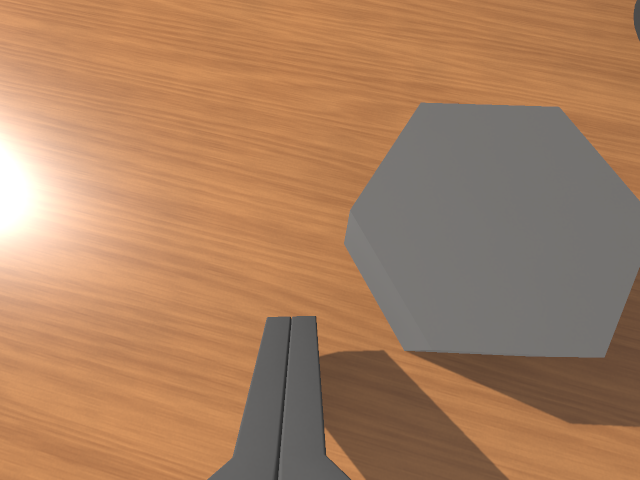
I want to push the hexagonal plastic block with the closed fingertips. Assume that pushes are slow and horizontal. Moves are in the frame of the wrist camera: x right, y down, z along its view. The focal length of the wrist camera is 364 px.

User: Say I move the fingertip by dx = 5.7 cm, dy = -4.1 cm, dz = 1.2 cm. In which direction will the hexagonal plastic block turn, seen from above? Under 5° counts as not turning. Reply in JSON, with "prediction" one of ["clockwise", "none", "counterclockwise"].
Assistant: {"prediction": "clockwise"}

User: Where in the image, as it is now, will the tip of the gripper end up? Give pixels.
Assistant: (451, 221)

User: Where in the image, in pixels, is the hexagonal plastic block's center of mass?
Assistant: (478, 234)

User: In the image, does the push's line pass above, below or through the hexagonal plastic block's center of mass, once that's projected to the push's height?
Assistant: Above it

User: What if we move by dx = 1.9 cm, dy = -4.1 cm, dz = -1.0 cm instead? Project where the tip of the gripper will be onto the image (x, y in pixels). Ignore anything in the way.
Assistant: (352, 215)

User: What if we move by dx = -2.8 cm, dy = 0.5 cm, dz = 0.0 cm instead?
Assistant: (210, 355)

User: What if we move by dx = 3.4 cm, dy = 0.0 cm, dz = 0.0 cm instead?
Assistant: (394, 341)
